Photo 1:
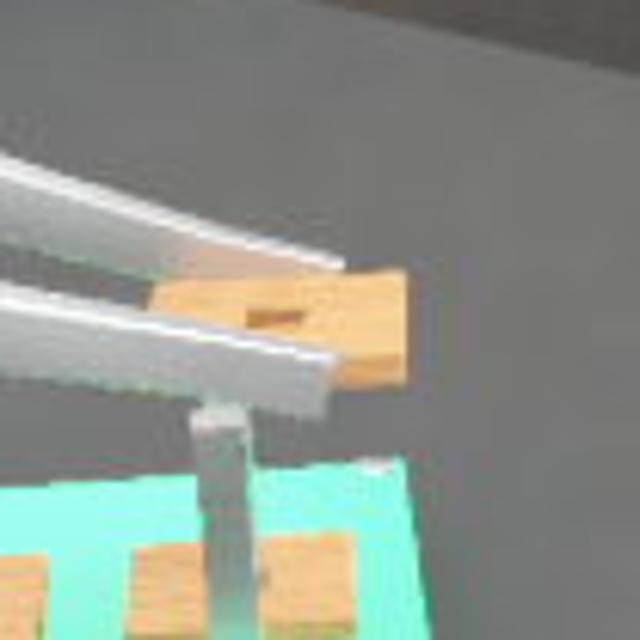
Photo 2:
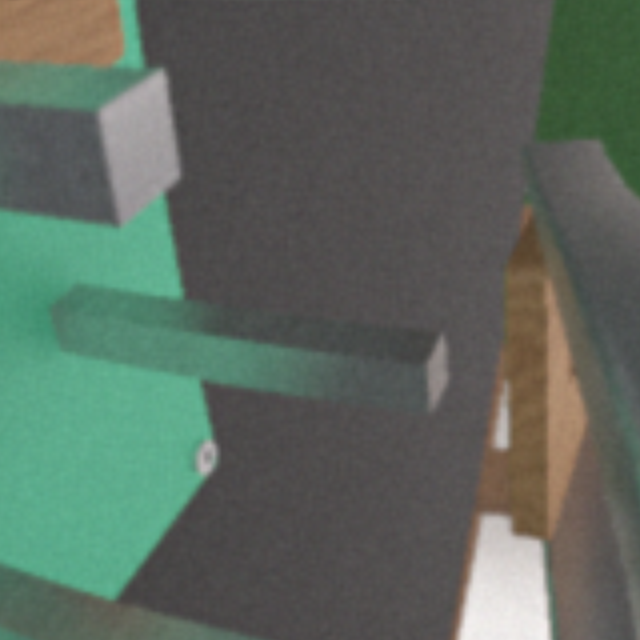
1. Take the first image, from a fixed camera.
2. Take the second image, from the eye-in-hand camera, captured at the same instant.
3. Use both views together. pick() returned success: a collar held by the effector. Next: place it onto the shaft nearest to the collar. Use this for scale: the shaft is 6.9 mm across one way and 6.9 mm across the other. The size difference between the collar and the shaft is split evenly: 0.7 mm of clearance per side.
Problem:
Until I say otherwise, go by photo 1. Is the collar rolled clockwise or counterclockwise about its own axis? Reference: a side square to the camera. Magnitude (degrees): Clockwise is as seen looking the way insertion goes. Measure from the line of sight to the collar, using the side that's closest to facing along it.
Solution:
clockwise, 3.9°
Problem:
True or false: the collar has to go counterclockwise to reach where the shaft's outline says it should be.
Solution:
True.
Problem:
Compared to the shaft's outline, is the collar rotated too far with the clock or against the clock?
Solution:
with
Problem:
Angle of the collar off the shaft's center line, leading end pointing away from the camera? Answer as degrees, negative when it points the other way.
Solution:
-0.2
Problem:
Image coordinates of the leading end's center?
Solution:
(278, 347)
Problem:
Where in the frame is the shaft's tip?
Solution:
(216, 419)
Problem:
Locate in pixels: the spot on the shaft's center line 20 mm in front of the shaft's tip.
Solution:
(204, 284)
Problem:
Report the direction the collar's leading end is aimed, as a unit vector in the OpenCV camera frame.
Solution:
[0.01, 0.93, 0.37]
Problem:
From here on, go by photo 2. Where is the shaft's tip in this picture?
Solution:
(437, 372)
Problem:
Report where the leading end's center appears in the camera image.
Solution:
(539, 335)
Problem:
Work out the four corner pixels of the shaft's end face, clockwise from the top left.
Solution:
(443, 331), (447, 379), (431, 414), (426, 365)
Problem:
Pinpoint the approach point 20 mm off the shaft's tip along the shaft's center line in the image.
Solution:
(612, 388)
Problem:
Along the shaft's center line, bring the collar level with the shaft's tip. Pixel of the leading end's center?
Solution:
(458, 328)
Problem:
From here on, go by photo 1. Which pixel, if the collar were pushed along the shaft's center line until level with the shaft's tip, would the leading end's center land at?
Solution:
(283, 414)
